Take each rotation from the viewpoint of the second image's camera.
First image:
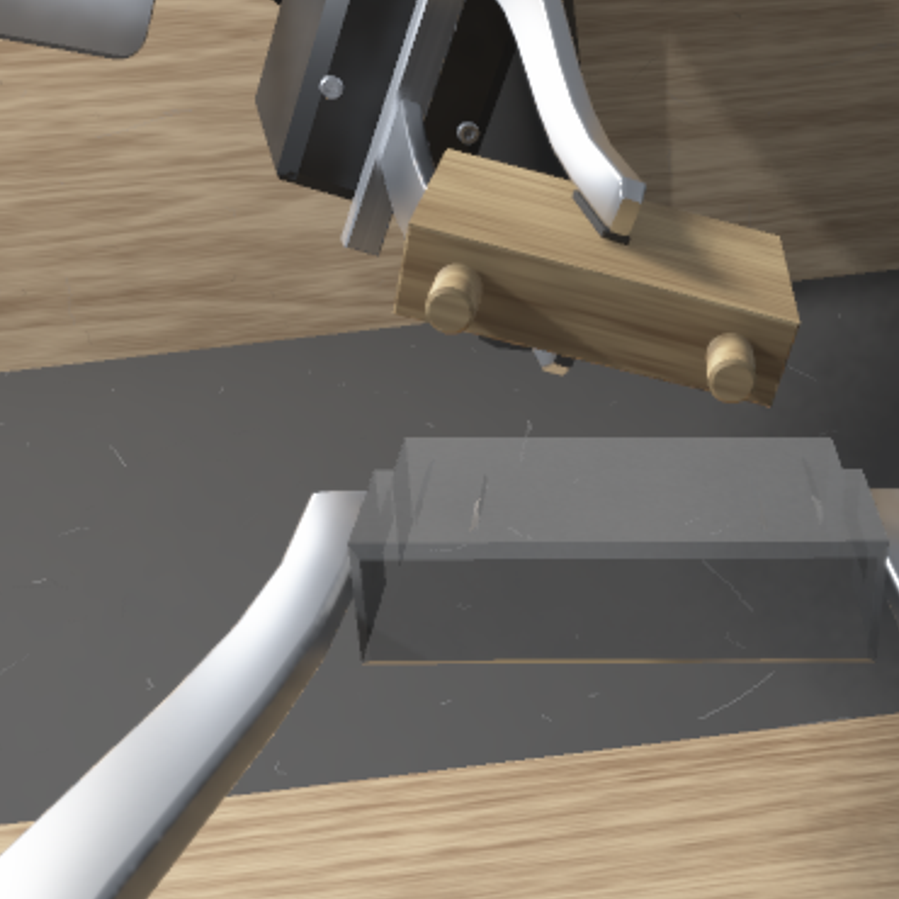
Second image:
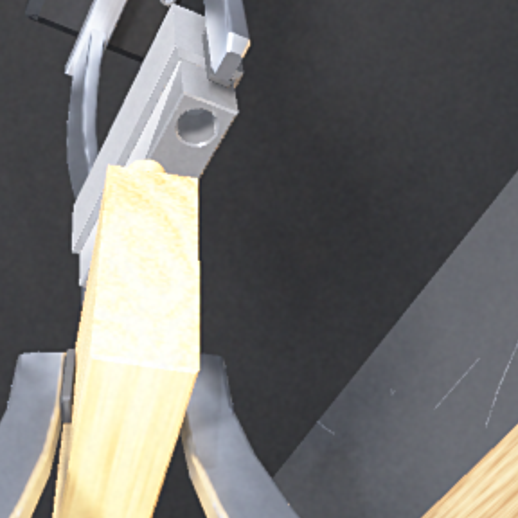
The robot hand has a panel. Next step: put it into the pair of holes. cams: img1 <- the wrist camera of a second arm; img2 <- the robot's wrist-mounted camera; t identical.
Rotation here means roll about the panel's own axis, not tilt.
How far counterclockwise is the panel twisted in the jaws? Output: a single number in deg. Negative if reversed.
-9
